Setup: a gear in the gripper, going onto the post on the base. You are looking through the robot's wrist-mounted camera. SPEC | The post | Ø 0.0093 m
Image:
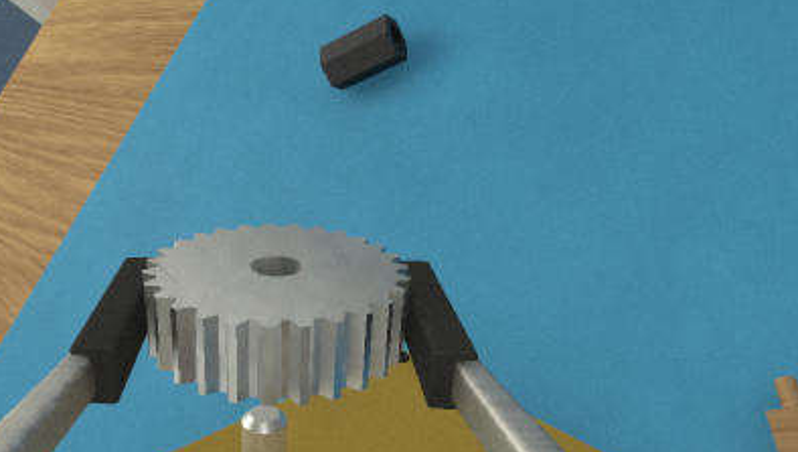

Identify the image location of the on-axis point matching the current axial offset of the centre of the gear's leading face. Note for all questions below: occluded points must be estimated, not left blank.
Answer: (264, 334)

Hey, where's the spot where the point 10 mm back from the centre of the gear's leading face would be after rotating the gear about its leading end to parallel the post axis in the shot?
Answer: (276, 286)

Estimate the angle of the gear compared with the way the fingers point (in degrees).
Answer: 90

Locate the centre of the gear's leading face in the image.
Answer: (275, 333)

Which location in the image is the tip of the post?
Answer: (264, 413)

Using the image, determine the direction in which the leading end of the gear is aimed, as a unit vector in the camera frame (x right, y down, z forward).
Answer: [-0.01, 0.94, 0.35]

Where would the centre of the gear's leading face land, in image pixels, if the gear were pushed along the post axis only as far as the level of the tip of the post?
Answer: (275, 412)

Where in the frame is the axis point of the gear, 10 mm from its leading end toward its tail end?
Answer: (276, 286)

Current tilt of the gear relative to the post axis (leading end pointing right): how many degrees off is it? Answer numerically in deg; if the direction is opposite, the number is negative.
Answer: 0

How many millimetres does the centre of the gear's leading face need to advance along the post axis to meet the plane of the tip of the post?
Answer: 18.2 mm

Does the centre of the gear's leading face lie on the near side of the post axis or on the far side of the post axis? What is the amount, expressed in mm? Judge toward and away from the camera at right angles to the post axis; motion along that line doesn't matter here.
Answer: 0.4 mm to the far side

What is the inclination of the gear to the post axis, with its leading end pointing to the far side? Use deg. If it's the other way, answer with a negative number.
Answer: 0

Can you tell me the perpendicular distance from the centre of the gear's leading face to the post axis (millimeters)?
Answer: 2.2
